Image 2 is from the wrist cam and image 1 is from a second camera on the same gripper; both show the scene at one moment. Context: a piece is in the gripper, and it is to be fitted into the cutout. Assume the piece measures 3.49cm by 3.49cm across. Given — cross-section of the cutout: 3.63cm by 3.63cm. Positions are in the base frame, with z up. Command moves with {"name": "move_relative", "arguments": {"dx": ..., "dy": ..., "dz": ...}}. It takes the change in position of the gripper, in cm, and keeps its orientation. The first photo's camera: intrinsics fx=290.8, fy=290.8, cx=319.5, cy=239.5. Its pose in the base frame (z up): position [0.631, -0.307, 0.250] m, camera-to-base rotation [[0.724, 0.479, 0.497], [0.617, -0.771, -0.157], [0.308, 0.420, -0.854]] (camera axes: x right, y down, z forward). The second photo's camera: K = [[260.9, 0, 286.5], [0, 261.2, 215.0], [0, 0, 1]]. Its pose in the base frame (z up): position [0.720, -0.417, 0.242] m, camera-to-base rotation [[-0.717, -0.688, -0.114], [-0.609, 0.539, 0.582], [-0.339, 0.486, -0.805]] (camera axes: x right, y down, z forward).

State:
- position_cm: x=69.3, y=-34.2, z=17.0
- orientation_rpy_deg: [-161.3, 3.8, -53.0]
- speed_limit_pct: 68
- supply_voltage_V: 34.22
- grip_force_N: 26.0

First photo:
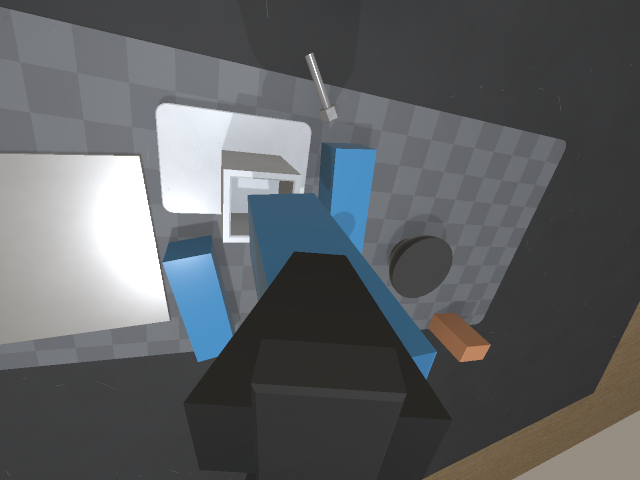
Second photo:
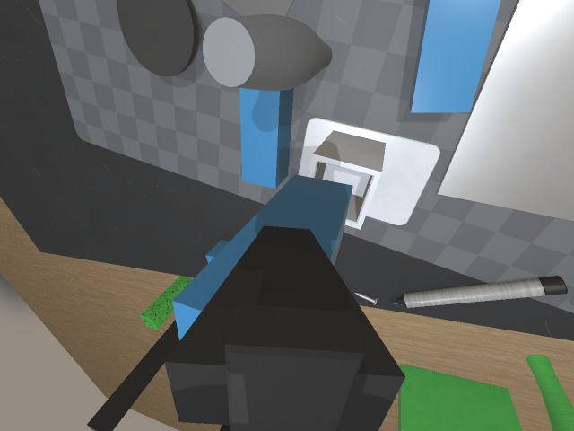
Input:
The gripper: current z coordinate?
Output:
17.0
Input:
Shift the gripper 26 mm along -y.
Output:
{"name": "move_relative", "arguments": {"dx": 0.0, "dy": -2.6, "dz": 0.0}}
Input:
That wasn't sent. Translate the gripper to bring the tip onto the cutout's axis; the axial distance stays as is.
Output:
{"name": "move_relative", "arguments": {"dx": -0.6, "dy": -0.4, "dz": 0.0}}
